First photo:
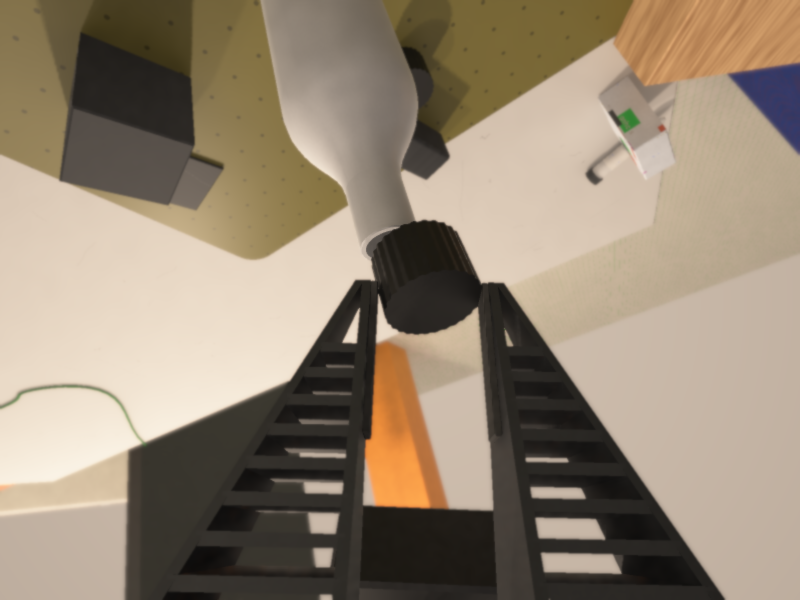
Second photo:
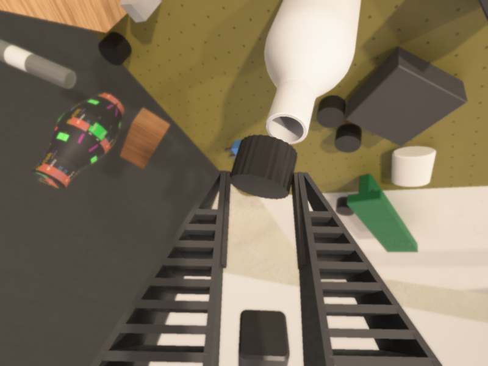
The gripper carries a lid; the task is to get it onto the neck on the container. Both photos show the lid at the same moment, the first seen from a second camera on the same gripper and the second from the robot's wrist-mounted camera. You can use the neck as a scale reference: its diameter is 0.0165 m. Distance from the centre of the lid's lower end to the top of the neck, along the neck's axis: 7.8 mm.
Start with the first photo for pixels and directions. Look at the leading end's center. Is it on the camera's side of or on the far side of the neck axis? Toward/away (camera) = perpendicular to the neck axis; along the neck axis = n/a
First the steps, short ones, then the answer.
The first photo: leading end at [416, 255], neck at [391, 245]
The second photo: leading end at [268, 150], neck at [285, 129]
Let g be the gap along the axis, d the offset away from the first photo's camera, and s the offset to the right in the first photo
s ≈ 5.5 mm
In the first photo it looks 4.2 mm out along the axis: 0.84 g + 0.54 d - 0.02 s = 4.2
In the second photo it looks 9.4 mm out along the axis: 0.72 g - 0.68 d + 0.16 s = 9.4
Solving: g = 7.8 mm, d = -4.2 mm
Answer: Camera's side
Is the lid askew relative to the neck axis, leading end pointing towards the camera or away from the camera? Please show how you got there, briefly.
If it were straight, the lid would be seen about 60° from end-on
It's seen about 48° from end-on
Its rear end leans 60 - 48 = 12° towards the camera, so its leading end points away from the camera
Answer: Away
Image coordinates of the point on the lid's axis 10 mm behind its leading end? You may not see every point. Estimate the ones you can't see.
[427, 286]
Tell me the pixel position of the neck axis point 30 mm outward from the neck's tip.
[421, 350]
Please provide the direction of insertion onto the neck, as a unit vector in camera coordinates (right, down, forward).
[-0.25, -0.87, 0.43]
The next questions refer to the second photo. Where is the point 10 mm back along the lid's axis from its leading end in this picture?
[262, 173]
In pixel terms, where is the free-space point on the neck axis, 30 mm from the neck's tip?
[267, 194]
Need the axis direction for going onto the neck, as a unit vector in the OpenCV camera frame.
[0.28, -0.81, 0.51]
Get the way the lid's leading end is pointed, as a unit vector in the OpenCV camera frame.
[0.26, -0.91, 0.33]
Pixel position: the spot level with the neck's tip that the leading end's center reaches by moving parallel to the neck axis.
[272, 136]
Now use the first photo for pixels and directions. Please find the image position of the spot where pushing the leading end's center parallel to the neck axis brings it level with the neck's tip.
[408, 230]
